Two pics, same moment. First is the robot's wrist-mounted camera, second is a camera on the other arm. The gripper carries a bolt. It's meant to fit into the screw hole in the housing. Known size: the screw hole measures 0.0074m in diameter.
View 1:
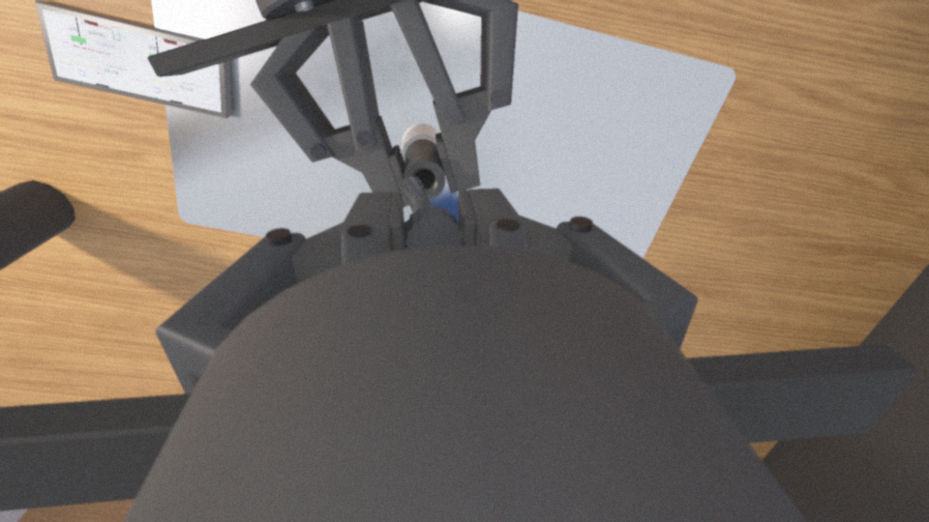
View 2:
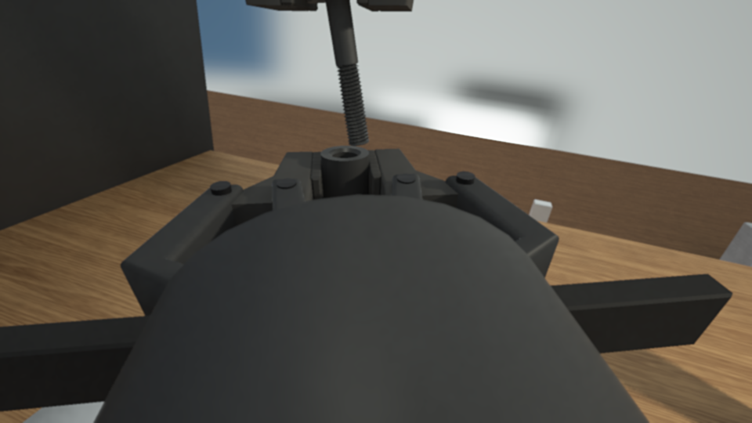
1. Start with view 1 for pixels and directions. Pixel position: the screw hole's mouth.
[424, 180]
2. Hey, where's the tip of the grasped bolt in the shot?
[412, 184]
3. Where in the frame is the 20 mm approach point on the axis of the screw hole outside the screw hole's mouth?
[426, 205]
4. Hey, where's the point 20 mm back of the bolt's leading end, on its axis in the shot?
[421, 208]
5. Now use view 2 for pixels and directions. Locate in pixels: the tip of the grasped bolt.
[359, 142]
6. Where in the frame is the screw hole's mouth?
[344, 152]
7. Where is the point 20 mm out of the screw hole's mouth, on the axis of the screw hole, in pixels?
[342, 78]
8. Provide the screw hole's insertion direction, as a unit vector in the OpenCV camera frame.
[-0.01, 0.89, 0.46]
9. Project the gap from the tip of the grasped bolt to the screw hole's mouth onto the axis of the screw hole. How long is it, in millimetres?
3 mm
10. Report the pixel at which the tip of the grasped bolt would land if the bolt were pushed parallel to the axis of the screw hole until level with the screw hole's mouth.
[359, 153]
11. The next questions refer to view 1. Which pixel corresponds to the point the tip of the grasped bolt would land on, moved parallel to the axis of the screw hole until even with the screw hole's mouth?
[412, 180]
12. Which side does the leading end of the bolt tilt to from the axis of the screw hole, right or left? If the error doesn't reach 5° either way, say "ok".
left
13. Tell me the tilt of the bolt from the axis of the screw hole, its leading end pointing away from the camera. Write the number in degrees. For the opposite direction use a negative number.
+1
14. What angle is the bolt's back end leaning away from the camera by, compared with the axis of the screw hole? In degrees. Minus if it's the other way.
-1
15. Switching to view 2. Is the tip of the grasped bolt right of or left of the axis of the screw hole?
right
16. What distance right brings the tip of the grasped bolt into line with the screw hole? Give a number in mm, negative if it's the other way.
-4
